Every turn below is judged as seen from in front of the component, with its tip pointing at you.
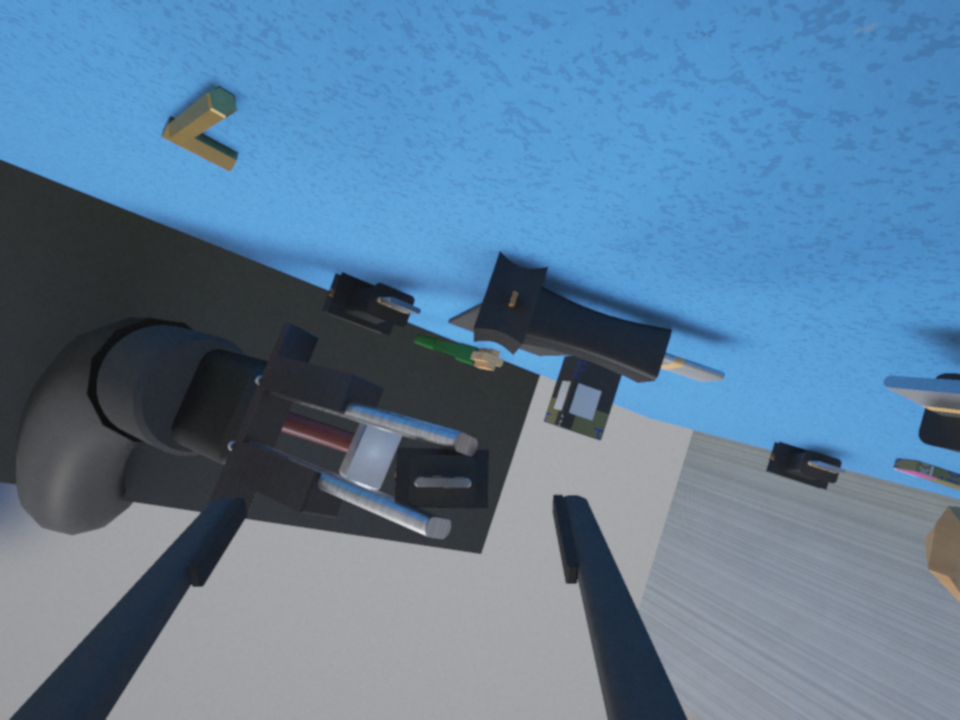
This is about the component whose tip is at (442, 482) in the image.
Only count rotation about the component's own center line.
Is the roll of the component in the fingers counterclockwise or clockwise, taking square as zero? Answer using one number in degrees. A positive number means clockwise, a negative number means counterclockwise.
-17
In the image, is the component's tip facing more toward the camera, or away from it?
Toward
